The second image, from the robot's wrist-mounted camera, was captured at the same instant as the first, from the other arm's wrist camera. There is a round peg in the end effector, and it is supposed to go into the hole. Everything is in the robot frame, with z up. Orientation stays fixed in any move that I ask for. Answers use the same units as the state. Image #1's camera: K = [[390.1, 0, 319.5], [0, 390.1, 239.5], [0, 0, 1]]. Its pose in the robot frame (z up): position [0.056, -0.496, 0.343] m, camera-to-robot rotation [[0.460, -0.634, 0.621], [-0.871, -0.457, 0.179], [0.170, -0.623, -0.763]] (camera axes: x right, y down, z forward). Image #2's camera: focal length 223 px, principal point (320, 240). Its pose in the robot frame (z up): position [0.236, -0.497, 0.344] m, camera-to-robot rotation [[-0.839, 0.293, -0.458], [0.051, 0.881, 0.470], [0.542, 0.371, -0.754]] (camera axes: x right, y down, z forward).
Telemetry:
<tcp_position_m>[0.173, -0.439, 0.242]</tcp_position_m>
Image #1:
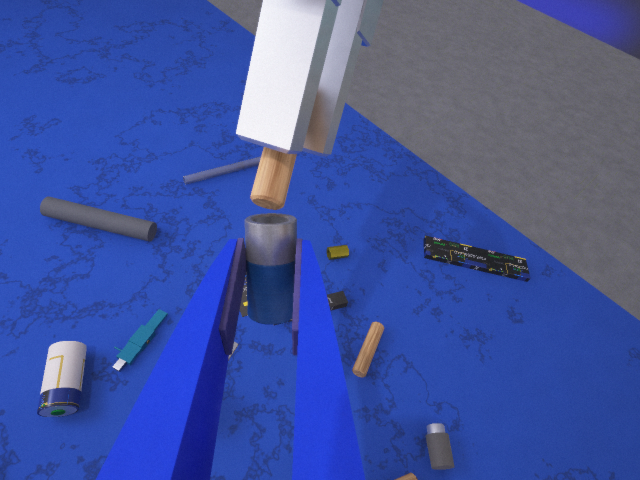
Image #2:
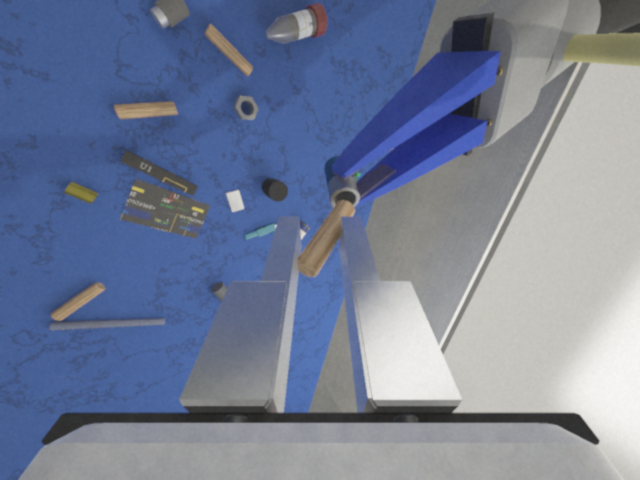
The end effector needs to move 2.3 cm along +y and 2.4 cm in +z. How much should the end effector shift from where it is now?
[0.000, 0.023, 0.024]

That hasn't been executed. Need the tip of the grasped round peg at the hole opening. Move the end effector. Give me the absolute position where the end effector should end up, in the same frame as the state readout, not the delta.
[0.171, -0.443, 0.238]
